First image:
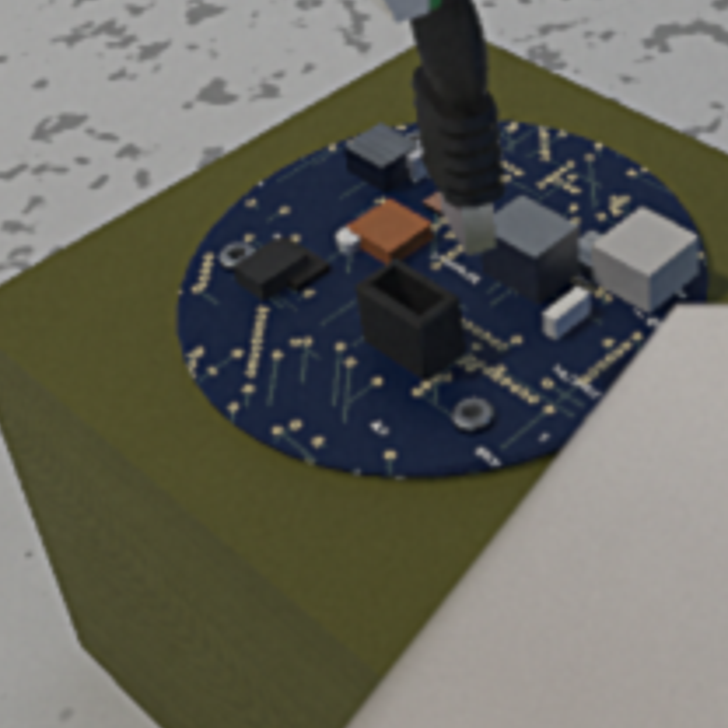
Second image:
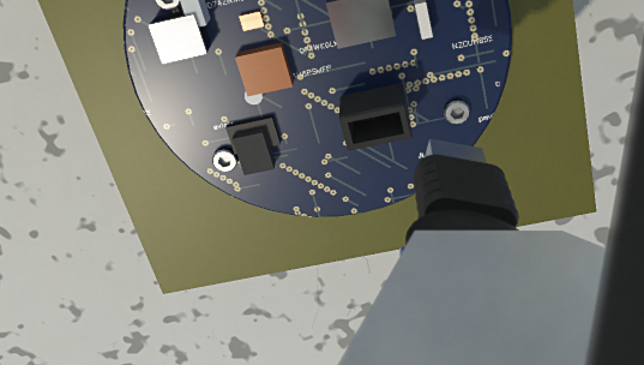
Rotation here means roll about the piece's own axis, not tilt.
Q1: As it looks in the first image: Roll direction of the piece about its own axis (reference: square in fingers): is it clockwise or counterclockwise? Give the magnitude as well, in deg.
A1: Clockwise, 11°

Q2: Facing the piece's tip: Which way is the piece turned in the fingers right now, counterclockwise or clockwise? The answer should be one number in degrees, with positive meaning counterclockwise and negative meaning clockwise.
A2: 11

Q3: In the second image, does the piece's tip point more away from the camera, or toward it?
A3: Away

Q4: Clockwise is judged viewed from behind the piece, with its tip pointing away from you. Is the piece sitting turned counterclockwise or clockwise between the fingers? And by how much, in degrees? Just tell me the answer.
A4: Clockwise, 11°
